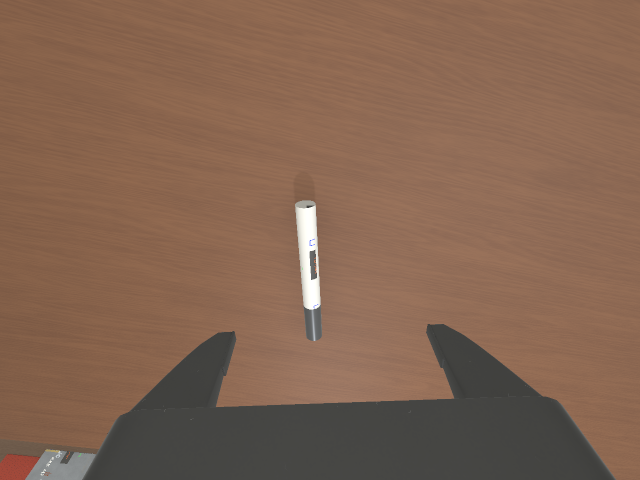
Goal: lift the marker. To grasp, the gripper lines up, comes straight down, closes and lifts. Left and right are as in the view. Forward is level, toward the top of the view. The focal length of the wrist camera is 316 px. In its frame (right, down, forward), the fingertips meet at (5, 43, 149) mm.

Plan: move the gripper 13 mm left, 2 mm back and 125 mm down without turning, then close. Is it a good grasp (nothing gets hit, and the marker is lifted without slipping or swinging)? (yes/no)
yes
